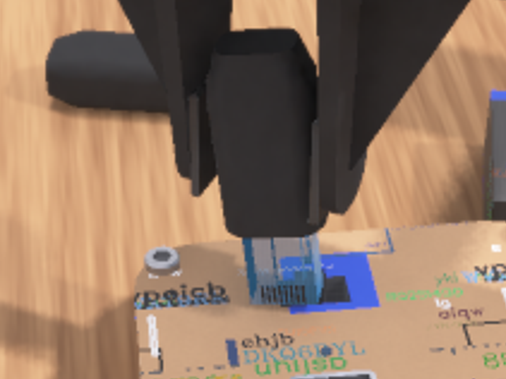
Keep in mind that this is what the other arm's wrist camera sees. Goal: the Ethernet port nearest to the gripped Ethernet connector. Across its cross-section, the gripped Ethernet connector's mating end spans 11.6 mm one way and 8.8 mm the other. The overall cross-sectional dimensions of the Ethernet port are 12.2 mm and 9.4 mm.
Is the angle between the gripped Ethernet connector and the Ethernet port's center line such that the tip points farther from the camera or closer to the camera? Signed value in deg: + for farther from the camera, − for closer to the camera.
-7
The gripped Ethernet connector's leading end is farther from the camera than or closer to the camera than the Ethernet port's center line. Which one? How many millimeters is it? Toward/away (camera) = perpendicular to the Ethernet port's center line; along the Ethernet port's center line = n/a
Closer, 2.6 mm
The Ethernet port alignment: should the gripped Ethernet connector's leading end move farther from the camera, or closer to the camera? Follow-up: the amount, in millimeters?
Farther, 2.6 mm
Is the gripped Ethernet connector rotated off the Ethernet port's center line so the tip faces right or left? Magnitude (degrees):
Right, 7 degrees
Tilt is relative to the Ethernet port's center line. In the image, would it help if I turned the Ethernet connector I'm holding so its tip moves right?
No
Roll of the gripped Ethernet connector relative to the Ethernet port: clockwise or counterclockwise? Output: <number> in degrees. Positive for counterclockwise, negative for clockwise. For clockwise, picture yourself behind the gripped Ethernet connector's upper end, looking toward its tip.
-15
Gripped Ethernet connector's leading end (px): (287, 295)
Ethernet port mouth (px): (313, 291)
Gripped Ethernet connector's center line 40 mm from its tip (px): (261, 81)
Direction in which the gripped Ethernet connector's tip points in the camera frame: [0.14, 0.79, 0.60]
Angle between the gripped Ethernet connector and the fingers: 8 degrees
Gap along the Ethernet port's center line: 1.2 mm
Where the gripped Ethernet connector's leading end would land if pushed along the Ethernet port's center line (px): (287, 300)
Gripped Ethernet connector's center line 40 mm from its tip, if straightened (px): (290, 95)
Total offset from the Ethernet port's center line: 5.2 mm
